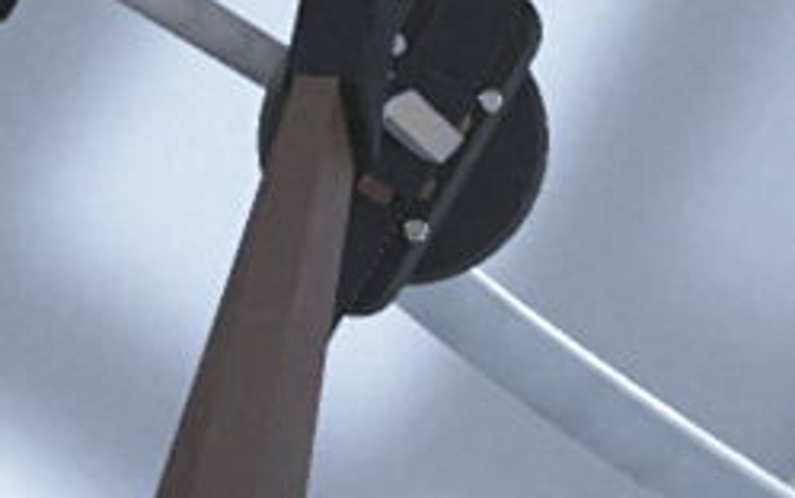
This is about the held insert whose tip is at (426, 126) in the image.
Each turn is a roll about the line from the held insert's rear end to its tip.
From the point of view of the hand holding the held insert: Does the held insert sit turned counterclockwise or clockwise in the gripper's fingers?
Counterclockwise
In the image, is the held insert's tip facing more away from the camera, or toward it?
Toward
